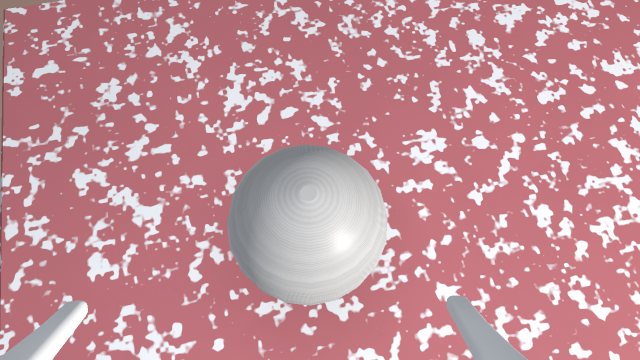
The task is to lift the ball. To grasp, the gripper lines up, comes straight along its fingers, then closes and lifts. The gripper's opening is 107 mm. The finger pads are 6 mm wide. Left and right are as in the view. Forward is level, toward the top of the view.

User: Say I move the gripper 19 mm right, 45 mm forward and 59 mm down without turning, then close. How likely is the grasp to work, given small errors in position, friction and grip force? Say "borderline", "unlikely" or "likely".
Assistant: likely

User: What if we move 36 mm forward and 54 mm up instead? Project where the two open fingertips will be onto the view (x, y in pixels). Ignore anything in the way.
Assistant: (23, 101) and (491, 101)

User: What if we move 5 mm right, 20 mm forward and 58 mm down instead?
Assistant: (163, 283) and (416, 280)

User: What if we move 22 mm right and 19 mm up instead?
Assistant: (144, 295) and (545, 290)

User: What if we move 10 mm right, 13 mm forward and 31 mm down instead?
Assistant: (157, 285) and (447, 281)

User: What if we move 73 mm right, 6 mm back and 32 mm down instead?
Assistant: (330, 340) and (625, 335)

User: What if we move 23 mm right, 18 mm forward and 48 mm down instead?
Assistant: (203, 282) and (467, 279)
